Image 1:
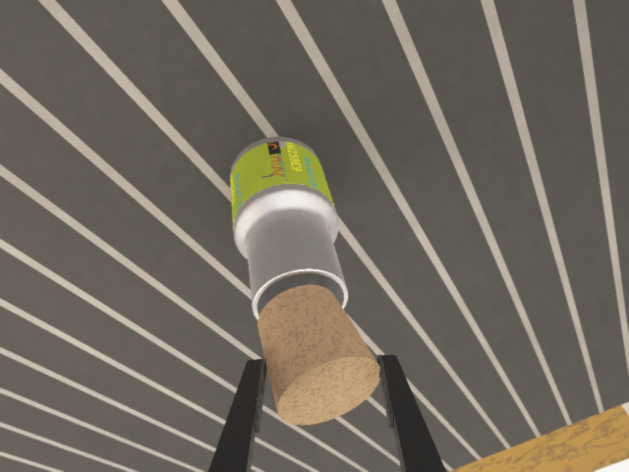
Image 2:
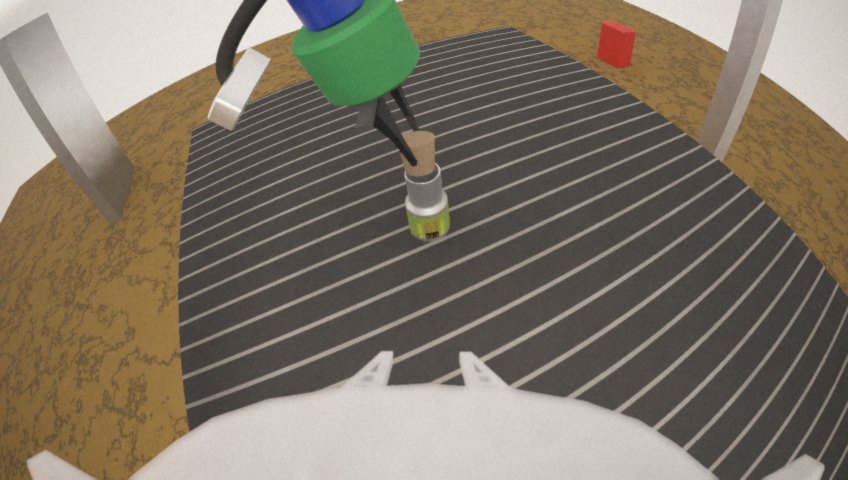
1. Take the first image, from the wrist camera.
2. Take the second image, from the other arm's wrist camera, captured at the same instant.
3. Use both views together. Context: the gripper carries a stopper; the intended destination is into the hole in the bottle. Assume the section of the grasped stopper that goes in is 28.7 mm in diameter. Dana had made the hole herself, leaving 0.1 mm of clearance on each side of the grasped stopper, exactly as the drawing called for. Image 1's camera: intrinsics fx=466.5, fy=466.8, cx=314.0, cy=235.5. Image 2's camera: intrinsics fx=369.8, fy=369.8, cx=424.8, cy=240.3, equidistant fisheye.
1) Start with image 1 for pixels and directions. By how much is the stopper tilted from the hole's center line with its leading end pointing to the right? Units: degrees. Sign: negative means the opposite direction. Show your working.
Leading end at (297, 314)
20 mm back along its center line: (319, 366)
If it were straight, that would be at (307, 369)
The difference has a component of 12.2 px to the right
At about 3.5 px/mm, that's 12.2 / 3.5 = 3.5 mm
Its back end leans asin(3.5 / 20) = 10° that way, so its leading end points to the left
So: -10
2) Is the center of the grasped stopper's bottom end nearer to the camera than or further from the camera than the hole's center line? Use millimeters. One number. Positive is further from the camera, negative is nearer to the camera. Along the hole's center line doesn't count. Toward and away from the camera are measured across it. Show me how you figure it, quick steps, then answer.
Image 1: leading end at (297, 314), hole at (301, 304)
Image 2: leading end at (420, 168), hole at (422, 171)
Let g be the gap along the axis, d the offset away from image 1's camera, and s the offset to the right in image 1
s ≈ -1.7 mm
In image 1 it looks 3.1 mm out along the axis: 0.77 g + 0.63 d = 3.1
In image 2 it looks -1.6 mm across the axis (right is positive): 1.0 d + 0.09 s = -1.6
Solving: g = 5.2 mm, d = -1.4 mm
So: -1.4
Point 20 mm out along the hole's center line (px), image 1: (311, 355)
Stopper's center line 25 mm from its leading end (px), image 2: (416, 142)
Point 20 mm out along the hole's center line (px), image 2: (419, 153)
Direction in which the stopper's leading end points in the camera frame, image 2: [0.10, 0.75, 0.66]
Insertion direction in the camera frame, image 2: [0.10, 0.62, 0.78]
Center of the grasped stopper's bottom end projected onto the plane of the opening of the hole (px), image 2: (420, 172)
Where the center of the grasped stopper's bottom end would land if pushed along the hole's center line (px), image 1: (295, 302)
